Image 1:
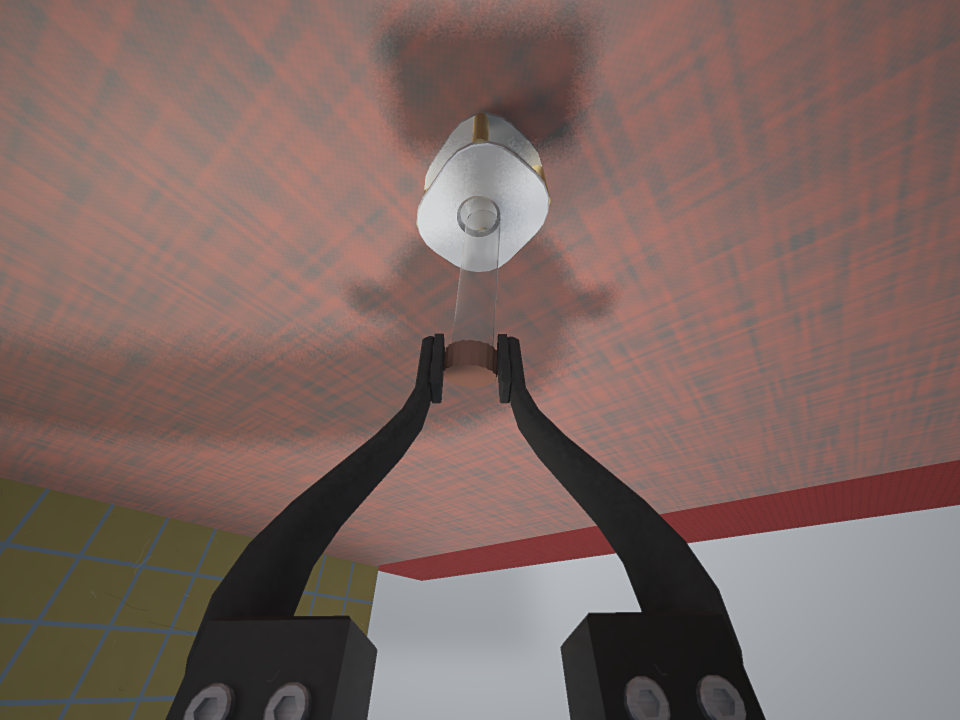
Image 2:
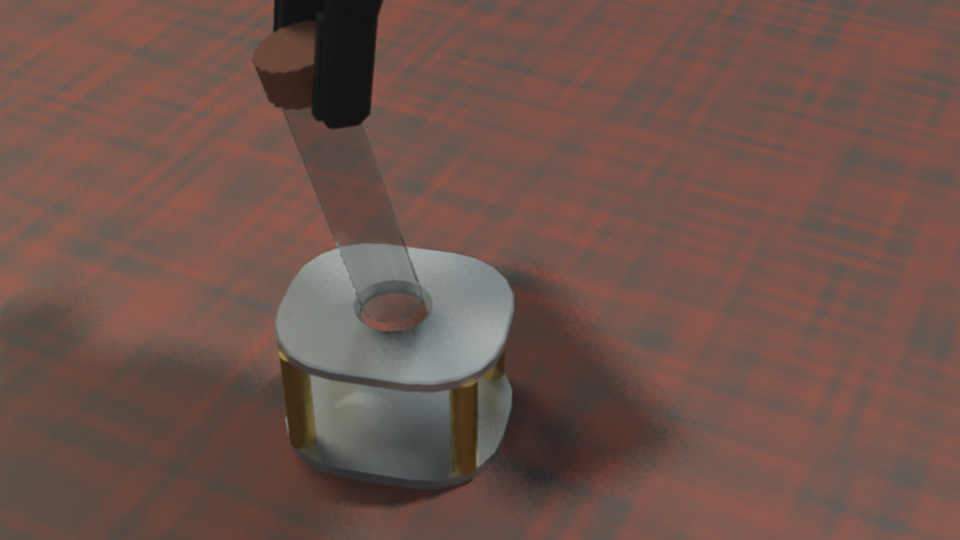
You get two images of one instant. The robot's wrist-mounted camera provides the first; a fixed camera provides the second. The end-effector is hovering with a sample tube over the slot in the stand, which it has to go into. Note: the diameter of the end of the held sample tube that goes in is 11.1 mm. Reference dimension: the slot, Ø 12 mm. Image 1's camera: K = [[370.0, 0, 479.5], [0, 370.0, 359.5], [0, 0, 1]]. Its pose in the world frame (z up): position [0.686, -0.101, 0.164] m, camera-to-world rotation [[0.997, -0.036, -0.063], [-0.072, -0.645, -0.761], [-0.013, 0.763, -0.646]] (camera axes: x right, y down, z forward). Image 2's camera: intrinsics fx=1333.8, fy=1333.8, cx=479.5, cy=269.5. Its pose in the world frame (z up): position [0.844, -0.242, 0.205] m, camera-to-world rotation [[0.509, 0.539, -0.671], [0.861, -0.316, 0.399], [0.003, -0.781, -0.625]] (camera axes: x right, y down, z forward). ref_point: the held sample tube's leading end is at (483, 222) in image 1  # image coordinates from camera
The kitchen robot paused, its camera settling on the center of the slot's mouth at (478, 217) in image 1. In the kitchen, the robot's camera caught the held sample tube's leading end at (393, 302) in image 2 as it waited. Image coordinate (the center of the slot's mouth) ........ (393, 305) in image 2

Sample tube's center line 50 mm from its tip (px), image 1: (471, 361)
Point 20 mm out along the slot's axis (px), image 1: (477, 253)
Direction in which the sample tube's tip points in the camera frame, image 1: [0.07, -0.89, 0.45]
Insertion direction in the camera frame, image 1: [0.01, -0.76, 0.65]
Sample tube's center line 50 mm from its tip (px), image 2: (305, 69)
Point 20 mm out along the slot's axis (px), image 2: (388, 214)
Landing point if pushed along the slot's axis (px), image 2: (393, 311)
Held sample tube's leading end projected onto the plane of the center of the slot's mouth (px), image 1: (483, 219)

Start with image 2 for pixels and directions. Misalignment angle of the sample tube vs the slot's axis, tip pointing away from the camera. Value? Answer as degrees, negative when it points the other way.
2

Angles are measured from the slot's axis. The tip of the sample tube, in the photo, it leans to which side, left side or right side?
right

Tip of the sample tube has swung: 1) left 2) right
2

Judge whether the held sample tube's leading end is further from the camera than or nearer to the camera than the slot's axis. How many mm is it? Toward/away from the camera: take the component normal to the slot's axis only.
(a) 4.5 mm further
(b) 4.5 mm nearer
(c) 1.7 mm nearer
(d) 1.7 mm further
c

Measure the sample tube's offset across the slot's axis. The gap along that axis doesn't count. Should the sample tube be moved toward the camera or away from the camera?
away from the camera
